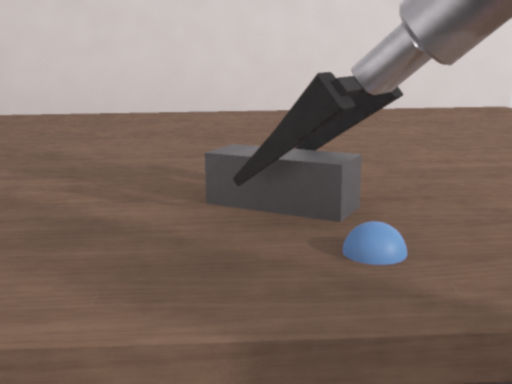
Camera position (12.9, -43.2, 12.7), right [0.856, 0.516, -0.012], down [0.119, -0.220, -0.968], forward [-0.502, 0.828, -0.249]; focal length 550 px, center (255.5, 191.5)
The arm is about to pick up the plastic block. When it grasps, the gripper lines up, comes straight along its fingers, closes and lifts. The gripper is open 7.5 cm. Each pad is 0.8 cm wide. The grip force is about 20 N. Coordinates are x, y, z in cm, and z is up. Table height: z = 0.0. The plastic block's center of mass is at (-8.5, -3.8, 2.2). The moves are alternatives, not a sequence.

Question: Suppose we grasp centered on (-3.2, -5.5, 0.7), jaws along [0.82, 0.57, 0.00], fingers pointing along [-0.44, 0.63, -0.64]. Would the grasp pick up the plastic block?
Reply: No

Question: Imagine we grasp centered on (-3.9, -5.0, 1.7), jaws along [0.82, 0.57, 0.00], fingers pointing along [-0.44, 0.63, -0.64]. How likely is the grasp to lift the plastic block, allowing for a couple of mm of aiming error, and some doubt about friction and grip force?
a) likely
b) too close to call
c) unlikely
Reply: c

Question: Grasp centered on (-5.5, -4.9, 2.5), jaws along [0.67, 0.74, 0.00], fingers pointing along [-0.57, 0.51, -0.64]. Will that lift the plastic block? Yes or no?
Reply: No
